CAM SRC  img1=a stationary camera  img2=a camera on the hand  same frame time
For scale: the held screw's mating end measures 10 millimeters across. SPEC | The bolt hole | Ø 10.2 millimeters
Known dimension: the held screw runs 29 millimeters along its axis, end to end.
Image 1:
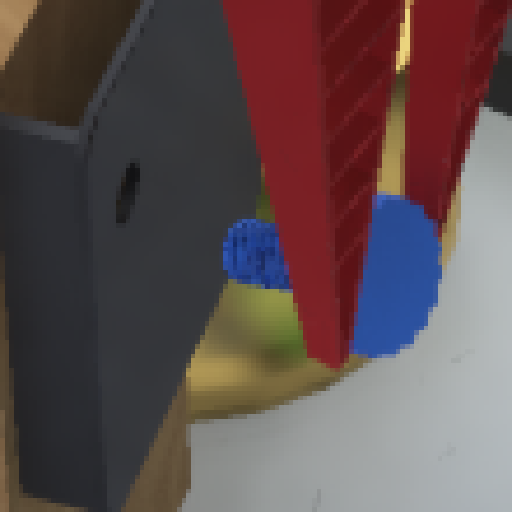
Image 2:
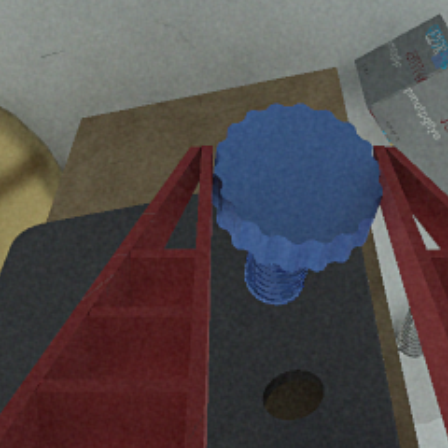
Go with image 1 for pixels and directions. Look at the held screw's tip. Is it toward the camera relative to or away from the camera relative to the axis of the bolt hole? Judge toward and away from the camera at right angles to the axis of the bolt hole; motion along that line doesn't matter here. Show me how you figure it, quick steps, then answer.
Image 1: tip at x=243, y=250, bolt hole at x=127, y=193
Image 2: tip at x=273, y=277, bolt hole at x=293, y=394
Let g be the gap along the axis, d the offset away from image 1's camera, and s the offset downward in image 1
s ≈ 4.6 mm
In image 1 it looks 18.9 mm out along the axis: 0.97 g + 0.26 d = 18.9
In image 2 it looks 1.9 mm across the axis (right is positive): -0.57 d + 0.82 s = 1.9
Solving: g = 18.6 mm, d = 3.3 mm
Final answer: Away
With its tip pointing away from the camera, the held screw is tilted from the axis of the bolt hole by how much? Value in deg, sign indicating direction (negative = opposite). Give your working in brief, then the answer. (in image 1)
If it were straight, the held screw would be seen about 77° from end-on
It's seen about 49° from end-on
Its back end leans 77 - 49 = 28° toward the camera, so its tip points away from the camera
Final answer: 28
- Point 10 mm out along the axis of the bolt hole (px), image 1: x=190, y=207
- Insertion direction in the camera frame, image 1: [-0.95, -0.21, 0.21]
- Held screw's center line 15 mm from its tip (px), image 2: x=285, y=225
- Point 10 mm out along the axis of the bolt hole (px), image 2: x=280, y=346
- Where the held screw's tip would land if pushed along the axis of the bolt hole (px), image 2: x=297, y=367
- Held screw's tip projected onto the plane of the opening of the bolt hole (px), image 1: x=126, y=224
